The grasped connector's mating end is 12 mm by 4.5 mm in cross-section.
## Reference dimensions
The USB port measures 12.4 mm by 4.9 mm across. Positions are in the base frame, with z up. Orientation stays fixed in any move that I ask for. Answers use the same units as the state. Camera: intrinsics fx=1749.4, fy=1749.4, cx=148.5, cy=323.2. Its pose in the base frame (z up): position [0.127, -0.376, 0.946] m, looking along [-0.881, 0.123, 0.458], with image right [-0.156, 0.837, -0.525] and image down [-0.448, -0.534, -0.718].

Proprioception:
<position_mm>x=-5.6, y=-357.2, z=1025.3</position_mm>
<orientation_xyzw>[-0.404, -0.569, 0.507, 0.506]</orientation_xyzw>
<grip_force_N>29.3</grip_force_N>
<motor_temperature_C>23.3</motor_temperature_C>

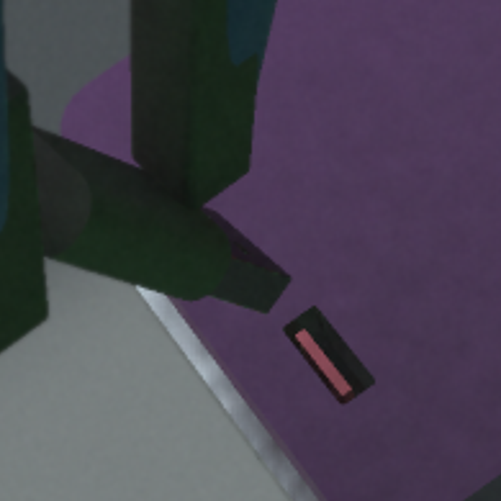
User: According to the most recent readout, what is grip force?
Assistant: 29.3 N

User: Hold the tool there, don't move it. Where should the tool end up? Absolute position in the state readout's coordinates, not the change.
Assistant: x=-5.6, y=-357.2, z=1025.3

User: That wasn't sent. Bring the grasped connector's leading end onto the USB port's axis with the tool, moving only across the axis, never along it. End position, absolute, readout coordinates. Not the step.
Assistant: x=-5.1, y=-352.3, z=1025.8
